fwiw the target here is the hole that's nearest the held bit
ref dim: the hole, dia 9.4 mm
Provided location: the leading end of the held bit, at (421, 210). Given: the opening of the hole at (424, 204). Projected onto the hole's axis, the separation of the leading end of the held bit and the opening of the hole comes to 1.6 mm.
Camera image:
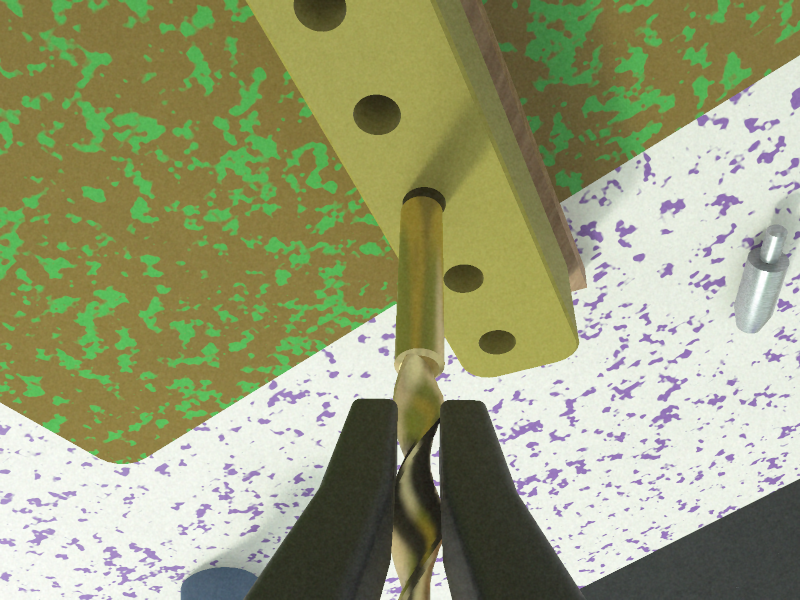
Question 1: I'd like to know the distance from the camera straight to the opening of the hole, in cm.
18.5 cm
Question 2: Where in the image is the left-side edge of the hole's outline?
(402, 204)
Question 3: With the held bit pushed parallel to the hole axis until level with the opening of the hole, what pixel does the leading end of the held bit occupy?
(421, 205)
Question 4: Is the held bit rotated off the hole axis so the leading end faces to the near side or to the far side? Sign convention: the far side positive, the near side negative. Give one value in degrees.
2
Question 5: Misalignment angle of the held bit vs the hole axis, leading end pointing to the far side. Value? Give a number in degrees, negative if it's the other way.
2
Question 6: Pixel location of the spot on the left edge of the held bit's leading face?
(404, 210)
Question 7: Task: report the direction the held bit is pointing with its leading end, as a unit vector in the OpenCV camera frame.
[0.03, -0.69, 0.72]
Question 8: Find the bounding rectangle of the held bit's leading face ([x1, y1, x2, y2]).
[404, 197, 438, 223]
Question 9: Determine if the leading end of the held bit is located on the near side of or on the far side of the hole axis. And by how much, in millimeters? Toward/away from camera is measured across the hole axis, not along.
far side, 0.4 mm
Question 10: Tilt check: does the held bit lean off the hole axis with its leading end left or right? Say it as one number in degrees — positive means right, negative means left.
0
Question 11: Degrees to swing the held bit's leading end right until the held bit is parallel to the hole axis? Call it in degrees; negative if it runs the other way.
0
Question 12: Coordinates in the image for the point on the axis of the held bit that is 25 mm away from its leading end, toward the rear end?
(420, 291)
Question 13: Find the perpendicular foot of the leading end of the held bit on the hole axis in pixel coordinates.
(424, 209)
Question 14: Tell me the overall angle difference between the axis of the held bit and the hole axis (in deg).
2 deg
